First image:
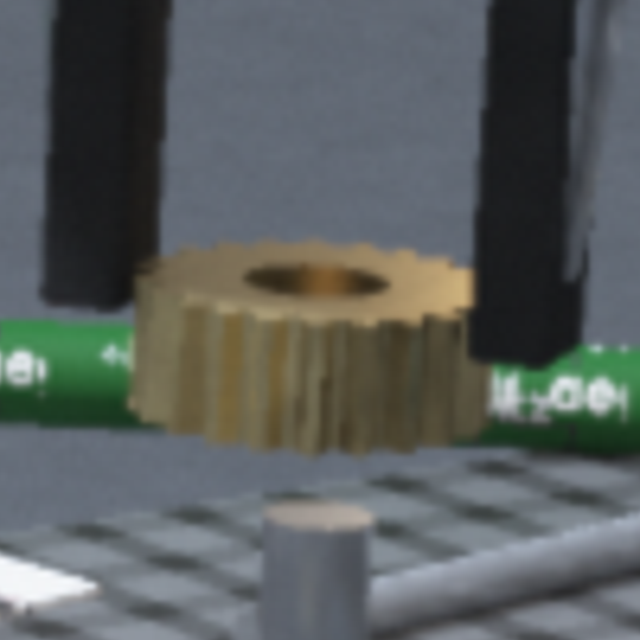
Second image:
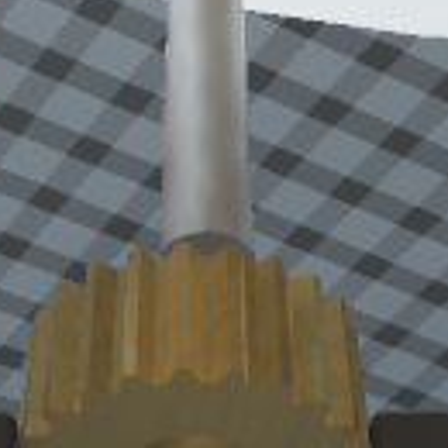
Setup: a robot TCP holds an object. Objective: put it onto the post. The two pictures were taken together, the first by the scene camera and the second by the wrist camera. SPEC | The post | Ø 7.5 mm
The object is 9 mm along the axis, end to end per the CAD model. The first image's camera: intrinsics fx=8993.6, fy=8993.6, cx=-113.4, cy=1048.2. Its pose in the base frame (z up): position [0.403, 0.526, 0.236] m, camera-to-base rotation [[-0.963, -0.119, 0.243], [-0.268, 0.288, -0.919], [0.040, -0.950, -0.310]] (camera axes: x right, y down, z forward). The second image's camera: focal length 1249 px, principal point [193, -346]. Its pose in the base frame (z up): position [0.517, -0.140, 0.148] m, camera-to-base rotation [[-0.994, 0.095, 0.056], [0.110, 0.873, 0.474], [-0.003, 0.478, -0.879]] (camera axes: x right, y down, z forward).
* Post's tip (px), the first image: [318, 515]
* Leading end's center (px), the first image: [309, 411]
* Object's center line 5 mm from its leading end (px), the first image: [313, 339]
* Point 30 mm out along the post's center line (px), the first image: [343, 78]
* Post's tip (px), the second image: [207, 262]
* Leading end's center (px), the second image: [193, 349]
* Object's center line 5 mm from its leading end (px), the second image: [193, 417]
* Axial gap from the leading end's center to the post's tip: 7.1 mm
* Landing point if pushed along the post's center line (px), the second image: [193, 262]
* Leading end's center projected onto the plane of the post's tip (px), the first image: [303, 513]
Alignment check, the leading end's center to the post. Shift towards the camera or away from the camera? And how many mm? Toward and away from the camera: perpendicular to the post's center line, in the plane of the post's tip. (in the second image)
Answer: 0.0 mm
